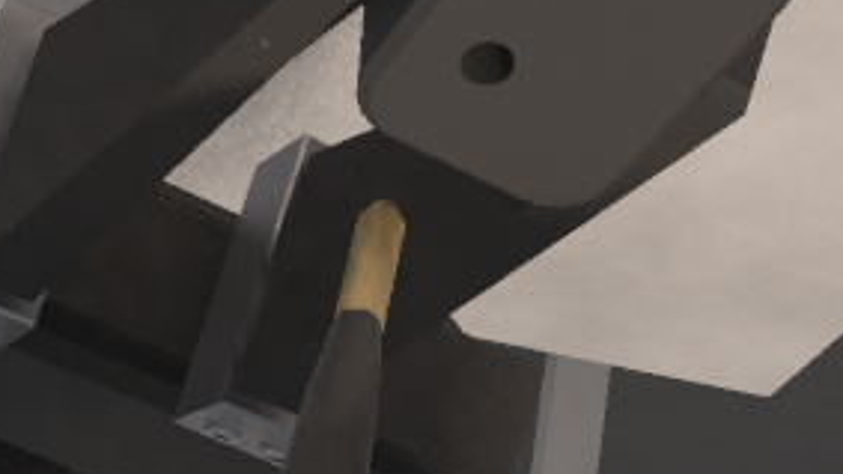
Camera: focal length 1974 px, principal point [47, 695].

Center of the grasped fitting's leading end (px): [384, 208]
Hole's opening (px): [487, 64]
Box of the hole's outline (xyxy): [460, 42, 514, 86]
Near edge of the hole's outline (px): [488, 42]
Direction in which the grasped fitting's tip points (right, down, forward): [0.24, -0.81, 0.53]
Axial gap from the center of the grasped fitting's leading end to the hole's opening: 11.4 mm
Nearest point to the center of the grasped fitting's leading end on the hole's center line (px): [483, 165]
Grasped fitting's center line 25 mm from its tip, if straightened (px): [366, 455]
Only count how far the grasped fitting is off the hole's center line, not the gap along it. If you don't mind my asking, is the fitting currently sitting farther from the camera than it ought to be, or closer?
farther
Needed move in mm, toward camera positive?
4.3 mm
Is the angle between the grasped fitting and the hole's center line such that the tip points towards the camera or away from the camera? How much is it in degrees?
Away, 1.2 deg
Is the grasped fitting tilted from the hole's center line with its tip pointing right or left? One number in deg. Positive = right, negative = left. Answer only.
5.9
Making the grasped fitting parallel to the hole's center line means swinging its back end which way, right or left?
Right
